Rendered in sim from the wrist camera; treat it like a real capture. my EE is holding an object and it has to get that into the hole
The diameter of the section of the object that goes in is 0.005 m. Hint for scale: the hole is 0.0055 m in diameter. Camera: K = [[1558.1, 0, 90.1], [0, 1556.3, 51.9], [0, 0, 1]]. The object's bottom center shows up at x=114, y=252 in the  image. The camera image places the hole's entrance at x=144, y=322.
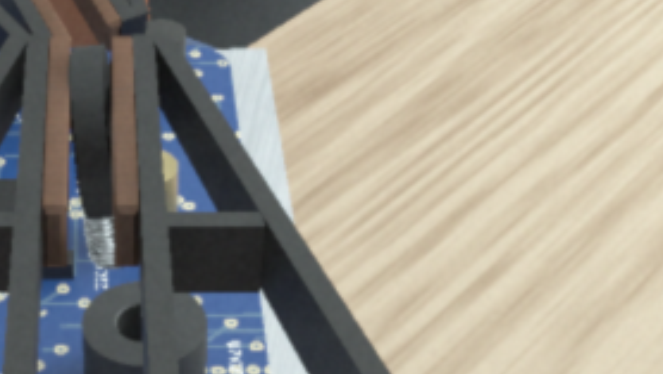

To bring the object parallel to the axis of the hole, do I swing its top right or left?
right

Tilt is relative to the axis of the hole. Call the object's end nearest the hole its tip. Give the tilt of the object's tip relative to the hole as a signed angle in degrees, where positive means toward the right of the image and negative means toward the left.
+5°

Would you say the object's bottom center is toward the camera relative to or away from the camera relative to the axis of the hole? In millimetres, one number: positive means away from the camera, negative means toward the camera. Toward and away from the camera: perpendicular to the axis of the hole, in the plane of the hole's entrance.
2.9

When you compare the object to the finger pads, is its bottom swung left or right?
right

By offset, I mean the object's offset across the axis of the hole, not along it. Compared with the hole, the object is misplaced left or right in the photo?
Left

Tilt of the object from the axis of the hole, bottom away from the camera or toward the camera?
away

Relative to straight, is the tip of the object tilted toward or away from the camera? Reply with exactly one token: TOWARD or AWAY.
AWAY
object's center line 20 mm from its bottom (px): x=89, y=96
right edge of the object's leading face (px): x=138, y=250
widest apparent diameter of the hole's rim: 56 px
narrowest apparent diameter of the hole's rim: 38 px
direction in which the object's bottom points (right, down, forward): [0.12, 0.77, 0.62]
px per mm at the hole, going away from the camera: 6.9
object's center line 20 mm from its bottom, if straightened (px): x=108, y=78
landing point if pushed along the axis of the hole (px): x=115, y=302
